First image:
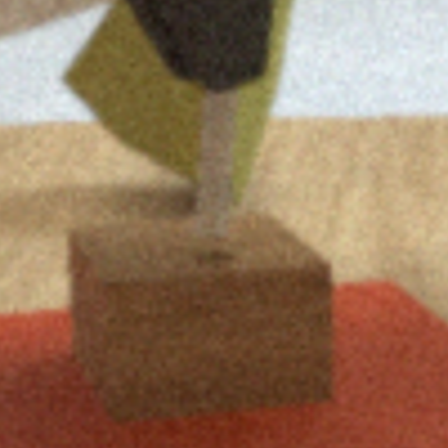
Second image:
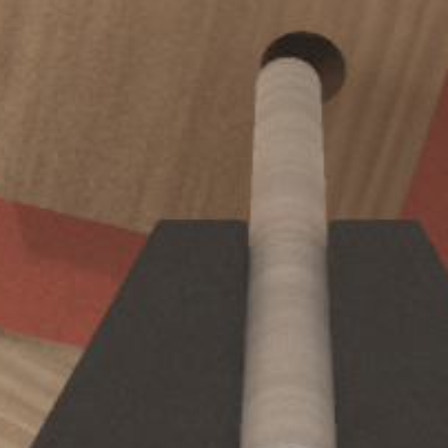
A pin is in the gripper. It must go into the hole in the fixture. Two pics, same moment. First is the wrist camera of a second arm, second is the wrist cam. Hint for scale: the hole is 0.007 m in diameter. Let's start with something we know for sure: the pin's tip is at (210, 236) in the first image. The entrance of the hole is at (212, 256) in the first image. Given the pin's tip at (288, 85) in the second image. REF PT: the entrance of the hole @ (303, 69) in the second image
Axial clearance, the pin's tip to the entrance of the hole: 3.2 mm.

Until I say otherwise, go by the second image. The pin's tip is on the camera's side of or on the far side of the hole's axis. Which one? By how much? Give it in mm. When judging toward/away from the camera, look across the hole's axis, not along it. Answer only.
0 mm
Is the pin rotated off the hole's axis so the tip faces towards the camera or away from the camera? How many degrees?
5.3° away
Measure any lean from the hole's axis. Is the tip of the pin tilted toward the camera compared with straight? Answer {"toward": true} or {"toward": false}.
{"toward": false}
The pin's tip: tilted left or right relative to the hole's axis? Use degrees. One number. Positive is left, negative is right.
+3.3
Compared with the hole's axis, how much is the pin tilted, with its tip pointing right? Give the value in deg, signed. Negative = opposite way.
-3.3
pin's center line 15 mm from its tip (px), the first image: (217, 144)
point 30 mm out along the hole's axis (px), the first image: (206, 70)
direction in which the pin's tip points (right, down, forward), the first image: [-0.07, 0.94, 0.34]
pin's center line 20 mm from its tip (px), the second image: (288, 208)
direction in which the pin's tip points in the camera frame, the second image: [0.00, -0.32, 0.95]
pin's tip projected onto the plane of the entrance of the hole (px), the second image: (290, 66)
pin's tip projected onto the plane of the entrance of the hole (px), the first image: (211, 255)
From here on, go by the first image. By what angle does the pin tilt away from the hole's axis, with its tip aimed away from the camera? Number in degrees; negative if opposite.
+1.3
